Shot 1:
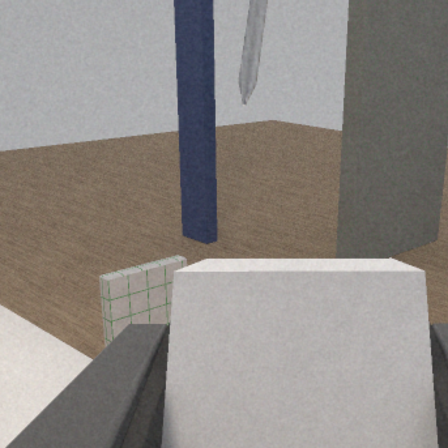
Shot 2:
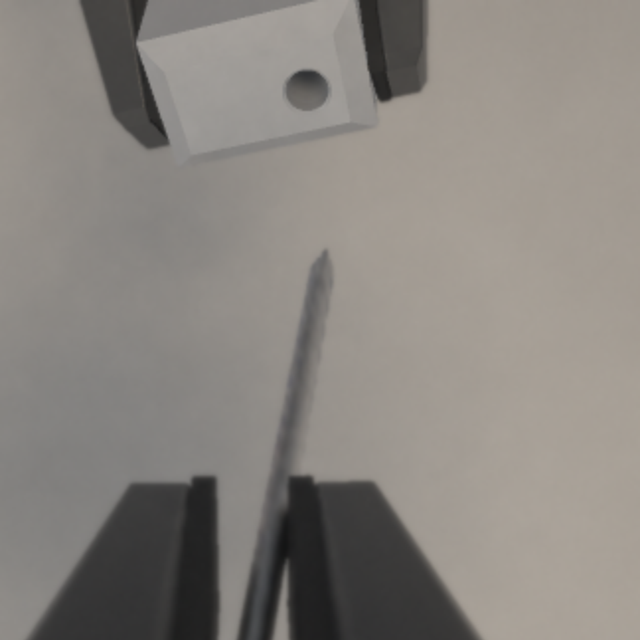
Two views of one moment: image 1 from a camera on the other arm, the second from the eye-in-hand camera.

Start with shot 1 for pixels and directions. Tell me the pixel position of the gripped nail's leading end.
(244, 105)
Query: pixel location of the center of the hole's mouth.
(250, 281)
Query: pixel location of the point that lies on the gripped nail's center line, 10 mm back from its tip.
(253, 35)
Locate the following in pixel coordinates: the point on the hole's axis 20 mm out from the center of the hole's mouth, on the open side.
(254, 115)
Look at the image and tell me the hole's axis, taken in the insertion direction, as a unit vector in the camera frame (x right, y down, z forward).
[0.00, 0.93, -0.38]
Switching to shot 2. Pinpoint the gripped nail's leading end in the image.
(326, 249)
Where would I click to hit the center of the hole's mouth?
(307, 92)
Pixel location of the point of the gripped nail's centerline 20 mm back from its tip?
(298, 402)
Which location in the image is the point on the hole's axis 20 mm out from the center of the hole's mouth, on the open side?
(303, 201)
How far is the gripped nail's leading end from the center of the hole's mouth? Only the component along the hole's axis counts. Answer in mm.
23.6 mm
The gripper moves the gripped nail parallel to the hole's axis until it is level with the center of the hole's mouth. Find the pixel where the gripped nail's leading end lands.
(327, 116)
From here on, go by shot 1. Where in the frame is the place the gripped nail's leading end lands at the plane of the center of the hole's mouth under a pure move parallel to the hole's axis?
(237, 293)
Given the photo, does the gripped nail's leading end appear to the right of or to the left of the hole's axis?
Left
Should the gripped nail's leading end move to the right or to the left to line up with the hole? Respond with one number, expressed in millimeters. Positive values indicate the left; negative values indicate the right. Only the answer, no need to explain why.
-1.2
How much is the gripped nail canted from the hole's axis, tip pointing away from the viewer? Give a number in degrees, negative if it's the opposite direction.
+2
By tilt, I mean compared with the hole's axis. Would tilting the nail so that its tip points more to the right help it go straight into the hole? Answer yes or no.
yes
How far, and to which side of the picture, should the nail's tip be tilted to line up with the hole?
5° to the right
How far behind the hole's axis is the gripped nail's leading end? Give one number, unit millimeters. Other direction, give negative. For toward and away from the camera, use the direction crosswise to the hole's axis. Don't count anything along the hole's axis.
+3.0
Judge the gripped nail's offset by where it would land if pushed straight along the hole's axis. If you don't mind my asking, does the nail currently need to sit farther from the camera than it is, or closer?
closer
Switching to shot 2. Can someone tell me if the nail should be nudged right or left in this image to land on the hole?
It should be nudged left.
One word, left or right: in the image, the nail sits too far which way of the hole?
right
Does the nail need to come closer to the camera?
Yes.
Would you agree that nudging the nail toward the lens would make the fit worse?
No
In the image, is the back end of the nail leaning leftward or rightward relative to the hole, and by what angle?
Leftward, 6°
